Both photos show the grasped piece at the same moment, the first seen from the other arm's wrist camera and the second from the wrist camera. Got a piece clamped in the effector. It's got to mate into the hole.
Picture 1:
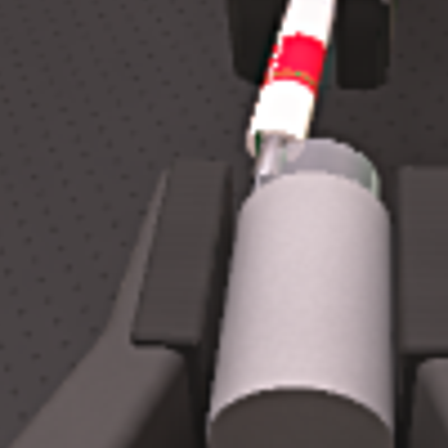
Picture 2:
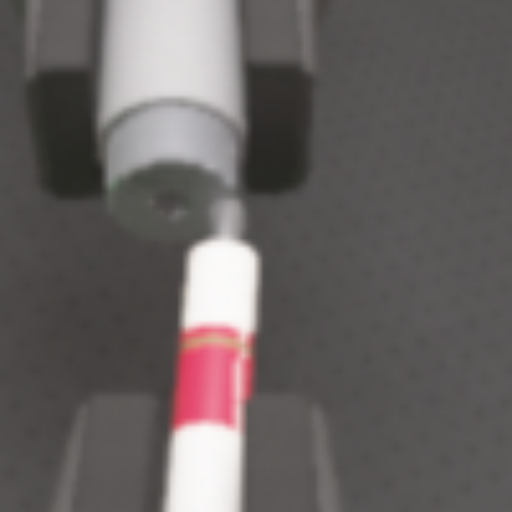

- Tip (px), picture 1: (265, 182)
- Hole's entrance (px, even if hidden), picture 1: (317, 186)
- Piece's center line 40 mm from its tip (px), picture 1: (307, 26)
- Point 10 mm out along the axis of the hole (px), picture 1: (320, 141)
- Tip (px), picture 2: (227, 208)
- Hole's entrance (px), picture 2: (171, 203)
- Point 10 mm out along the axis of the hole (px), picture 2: (171, 267)
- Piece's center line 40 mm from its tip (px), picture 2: (205, 496)
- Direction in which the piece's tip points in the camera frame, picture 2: [0.05, -0.75, 0.66]
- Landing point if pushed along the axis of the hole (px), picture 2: (227, 203)
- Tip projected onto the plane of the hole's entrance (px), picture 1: (264, 186)

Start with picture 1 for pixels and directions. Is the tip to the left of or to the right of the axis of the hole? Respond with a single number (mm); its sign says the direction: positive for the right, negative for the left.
-7

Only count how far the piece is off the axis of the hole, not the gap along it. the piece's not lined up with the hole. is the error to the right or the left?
to the left

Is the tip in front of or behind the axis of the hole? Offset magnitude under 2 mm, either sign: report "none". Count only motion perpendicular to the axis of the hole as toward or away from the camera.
none

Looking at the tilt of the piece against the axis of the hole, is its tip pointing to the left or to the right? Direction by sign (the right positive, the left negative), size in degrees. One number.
-5

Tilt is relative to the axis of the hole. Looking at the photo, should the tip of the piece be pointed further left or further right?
It should be pointed further right.

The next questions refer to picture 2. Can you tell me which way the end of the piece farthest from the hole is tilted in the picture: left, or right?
Left

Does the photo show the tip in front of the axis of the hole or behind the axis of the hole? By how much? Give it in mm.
0 mm

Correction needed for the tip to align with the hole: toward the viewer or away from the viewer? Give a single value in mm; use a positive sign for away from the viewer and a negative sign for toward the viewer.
0

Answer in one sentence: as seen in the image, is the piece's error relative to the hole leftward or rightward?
Its error is rightward.

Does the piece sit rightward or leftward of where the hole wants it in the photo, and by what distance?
Rightward, 7 mm
